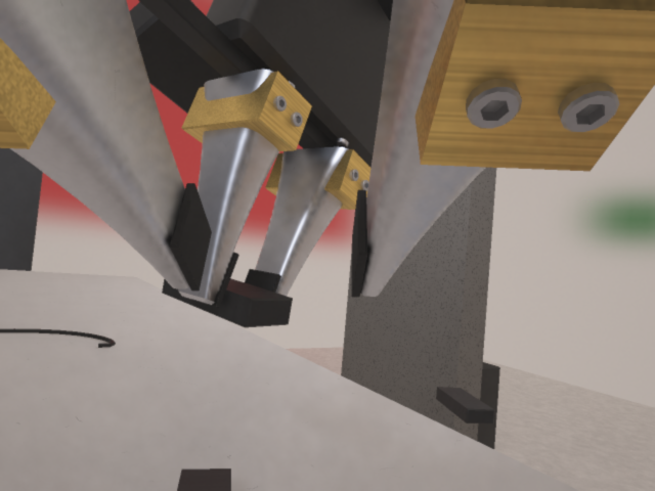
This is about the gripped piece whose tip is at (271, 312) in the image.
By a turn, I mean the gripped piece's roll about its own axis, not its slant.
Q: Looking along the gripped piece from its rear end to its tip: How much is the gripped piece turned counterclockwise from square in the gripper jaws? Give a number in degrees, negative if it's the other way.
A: -16.9

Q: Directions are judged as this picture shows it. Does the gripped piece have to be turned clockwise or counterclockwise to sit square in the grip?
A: clockwise

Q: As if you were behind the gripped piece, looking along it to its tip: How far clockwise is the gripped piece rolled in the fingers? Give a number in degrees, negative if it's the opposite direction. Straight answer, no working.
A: 16.9

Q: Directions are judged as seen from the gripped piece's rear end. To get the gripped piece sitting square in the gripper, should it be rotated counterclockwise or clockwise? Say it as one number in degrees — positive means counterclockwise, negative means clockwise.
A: 16.9
